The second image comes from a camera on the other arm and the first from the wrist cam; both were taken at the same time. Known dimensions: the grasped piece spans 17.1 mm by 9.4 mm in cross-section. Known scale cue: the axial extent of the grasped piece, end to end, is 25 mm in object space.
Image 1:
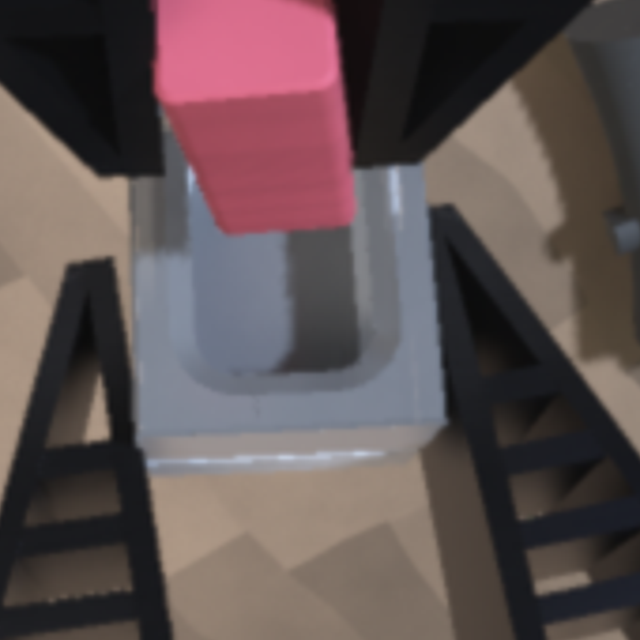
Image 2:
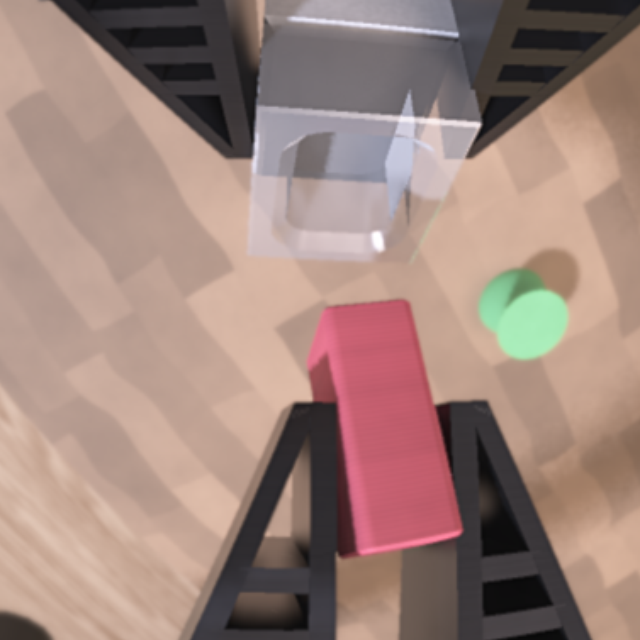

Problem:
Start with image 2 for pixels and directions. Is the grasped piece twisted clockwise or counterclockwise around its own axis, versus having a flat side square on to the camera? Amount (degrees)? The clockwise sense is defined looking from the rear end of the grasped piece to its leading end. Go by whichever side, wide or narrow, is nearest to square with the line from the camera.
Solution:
Clockwise, 14°
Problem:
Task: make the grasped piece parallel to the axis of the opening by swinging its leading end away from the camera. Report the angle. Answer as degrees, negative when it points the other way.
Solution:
+1
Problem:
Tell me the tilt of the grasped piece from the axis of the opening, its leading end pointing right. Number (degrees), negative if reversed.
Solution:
-8
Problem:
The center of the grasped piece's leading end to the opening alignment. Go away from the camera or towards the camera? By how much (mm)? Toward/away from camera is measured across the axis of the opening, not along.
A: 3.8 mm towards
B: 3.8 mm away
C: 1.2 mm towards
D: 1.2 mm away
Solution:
A
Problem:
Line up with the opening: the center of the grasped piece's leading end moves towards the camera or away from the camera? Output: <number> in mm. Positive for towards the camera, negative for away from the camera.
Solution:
+3.8
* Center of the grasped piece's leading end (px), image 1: [279, 113]
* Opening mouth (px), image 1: [280, 232]
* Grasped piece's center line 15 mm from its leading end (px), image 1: [256, 23]
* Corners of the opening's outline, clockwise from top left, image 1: [185, 108], [358, 101], [379, 364], [196, 372]
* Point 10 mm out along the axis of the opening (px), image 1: [287, 190]
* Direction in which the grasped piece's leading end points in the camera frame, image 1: [0.16, 0.31, 0.94]
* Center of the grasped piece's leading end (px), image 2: [353, 332]
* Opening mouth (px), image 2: [349, 201]
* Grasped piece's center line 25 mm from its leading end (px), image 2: [395, 548]
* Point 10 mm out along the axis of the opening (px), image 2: [352, 274]
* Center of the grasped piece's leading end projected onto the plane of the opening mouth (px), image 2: [348, 217]
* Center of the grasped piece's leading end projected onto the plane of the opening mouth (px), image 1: [270, 188]
